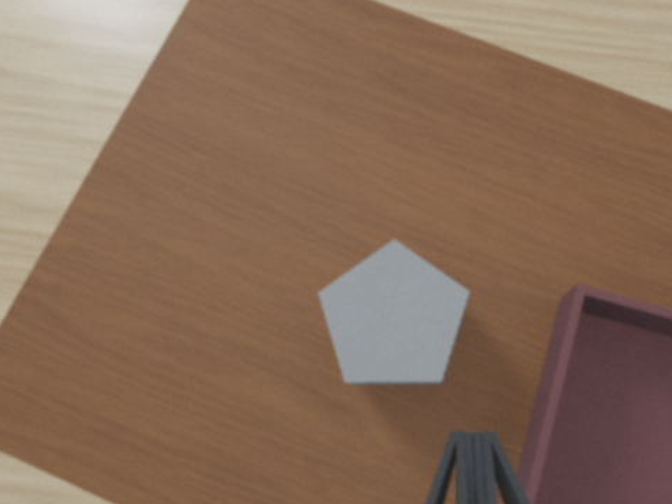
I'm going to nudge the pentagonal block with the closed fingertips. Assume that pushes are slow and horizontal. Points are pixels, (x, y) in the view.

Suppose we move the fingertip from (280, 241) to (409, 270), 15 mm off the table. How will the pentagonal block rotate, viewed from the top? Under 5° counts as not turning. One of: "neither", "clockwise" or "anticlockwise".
clockwise
